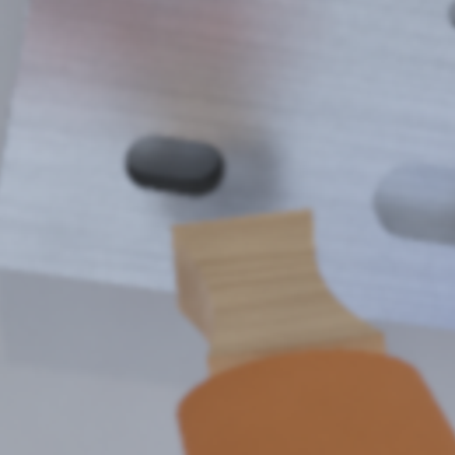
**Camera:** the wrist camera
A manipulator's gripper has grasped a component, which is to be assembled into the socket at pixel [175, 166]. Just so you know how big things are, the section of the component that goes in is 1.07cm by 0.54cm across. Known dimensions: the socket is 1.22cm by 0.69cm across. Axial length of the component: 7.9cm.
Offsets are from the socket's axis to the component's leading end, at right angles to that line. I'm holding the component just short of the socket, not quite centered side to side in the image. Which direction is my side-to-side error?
Rightward.

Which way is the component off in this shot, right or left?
It's off to the right.

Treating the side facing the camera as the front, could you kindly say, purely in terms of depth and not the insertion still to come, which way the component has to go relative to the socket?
Toward the front

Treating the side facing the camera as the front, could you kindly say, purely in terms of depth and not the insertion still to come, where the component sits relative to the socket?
Behind it

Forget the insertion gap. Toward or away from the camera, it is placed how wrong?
Too far away from the camera

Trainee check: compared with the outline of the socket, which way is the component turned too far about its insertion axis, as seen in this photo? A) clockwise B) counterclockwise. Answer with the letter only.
B
